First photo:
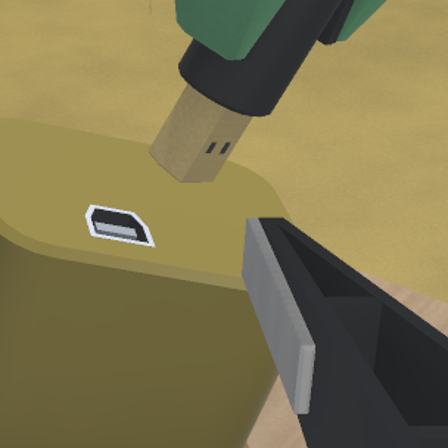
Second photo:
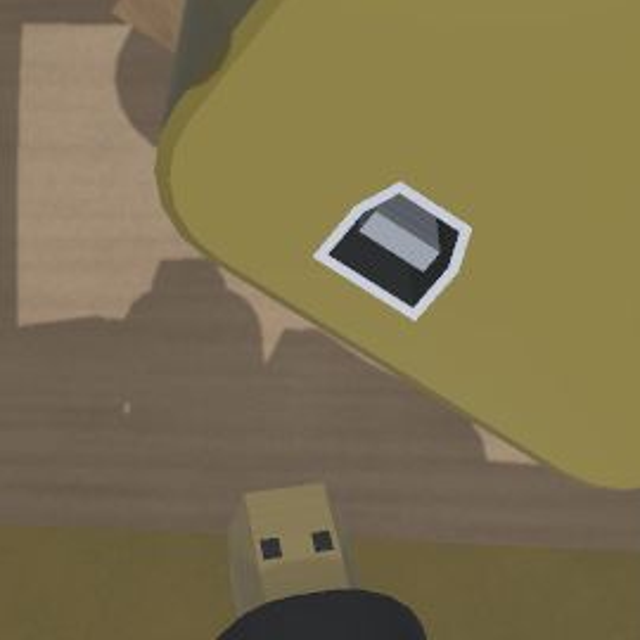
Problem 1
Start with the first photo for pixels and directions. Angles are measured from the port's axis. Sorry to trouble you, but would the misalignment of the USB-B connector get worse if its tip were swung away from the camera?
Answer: No

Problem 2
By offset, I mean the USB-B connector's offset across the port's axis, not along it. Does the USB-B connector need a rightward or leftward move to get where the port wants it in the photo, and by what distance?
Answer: Leftward, 5.1 mm

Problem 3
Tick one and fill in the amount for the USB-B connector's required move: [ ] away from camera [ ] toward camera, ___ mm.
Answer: Away from camera, 13.7 mm

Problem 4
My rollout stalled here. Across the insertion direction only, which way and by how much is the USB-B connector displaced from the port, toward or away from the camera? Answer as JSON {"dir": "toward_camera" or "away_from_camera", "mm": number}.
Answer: {"dir": "toward_camera", "mm": 13.7}

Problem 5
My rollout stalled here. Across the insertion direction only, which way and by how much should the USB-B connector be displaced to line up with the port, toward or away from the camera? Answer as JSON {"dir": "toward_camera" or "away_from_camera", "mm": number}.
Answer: {"dir": "away_from_camera", "mm": 13.7}

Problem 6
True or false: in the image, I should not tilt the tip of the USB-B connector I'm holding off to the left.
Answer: True
